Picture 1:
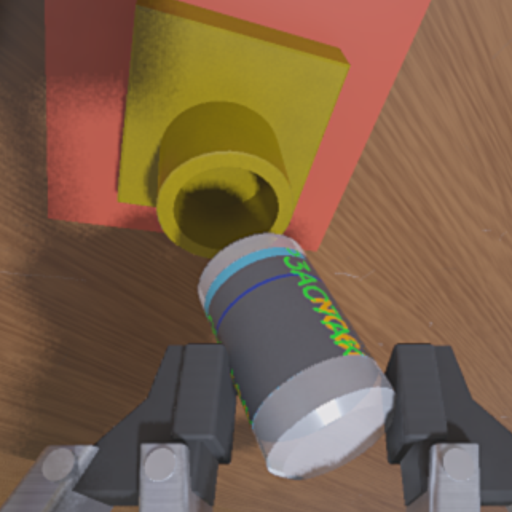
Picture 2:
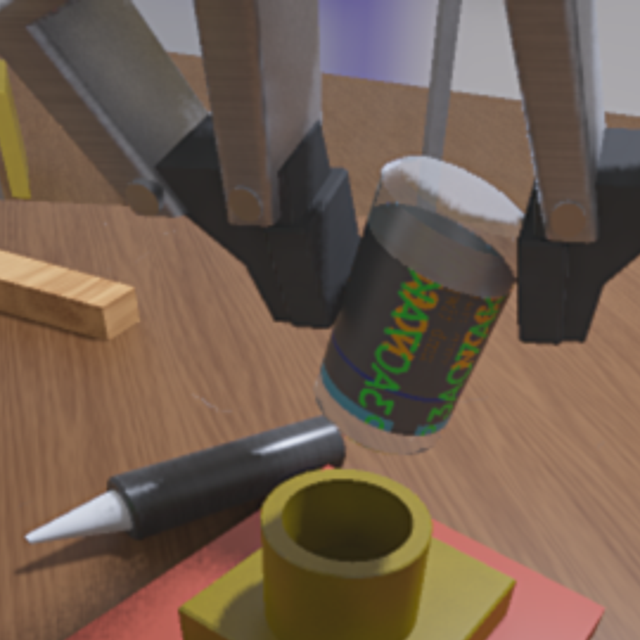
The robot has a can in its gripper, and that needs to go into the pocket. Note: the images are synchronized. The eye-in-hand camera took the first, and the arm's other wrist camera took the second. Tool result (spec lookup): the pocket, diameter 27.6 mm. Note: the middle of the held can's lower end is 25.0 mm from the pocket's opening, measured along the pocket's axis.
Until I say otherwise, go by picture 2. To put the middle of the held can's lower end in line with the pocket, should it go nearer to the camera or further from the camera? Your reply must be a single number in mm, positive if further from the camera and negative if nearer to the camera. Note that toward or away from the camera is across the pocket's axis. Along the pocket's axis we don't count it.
-1

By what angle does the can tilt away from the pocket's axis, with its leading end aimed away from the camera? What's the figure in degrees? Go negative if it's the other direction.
5

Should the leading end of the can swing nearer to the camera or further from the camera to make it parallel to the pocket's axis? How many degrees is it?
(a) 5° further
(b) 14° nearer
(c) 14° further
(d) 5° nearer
d

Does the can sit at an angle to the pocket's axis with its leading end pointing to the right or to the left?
left

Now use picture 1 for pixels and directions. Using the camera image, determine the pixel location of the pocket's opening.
(227, 211)

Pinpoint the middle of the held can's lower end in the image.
(250, 271)

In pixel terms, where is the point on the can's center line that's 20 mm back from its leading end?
(285, 338)

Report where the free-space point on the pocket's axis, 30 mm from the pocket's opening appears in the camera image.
(237, 295)

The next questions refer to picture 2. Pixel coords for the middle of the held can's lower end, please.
(377, 416)

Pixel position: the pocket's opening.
(349, 517)

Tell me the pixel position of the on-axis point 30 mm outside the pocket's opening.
(357, 392)

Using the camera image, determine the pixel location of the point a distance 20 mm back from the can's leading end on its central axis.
(412, 327)

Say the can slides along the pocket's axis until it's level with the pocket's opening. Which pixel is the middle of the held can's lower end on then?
(367, 517)

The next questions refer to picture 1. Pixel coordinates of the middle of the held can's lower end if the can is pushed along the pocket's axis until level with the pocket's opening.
(240, 204)
